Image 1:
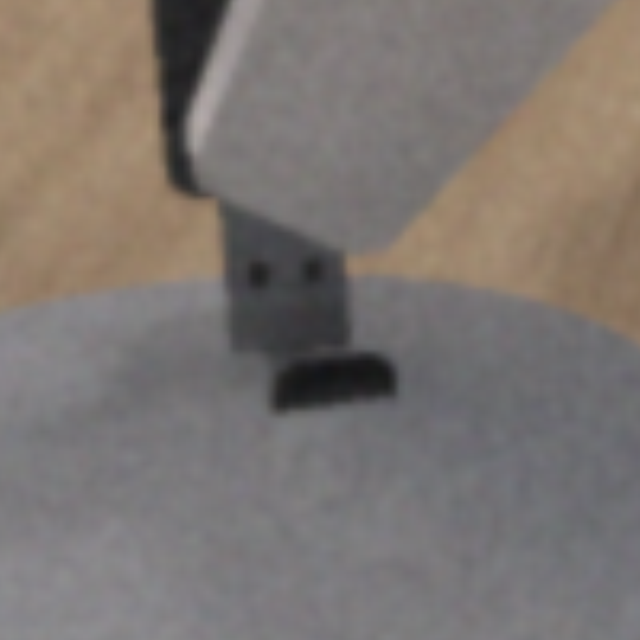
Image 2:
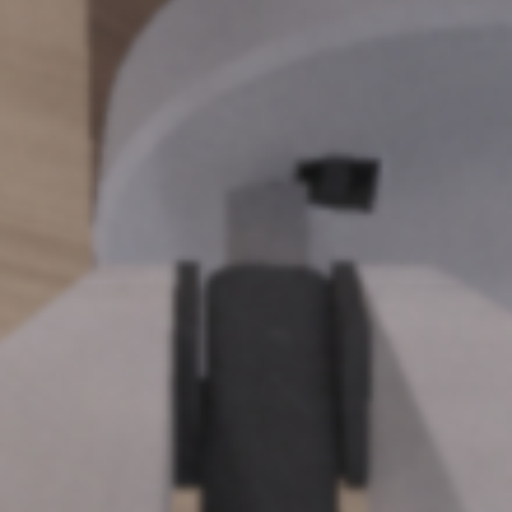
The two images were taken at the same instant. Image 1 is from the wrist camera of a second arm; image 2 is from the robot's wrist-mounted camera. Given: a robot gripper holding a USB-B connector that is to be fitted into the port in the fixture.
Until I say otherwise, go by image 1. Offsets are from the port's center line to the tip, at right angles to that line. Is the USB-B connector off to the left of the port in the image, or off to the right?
It's off to the left.
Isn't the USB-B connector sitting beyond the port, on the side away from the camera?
Yes
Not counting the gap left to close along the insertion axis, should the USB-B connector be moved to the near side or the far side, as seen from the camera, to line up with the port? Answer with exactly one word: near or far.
near
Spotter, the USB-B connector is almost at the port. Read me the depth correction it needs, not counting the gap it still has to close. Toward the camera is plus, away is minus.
+6.4 mm
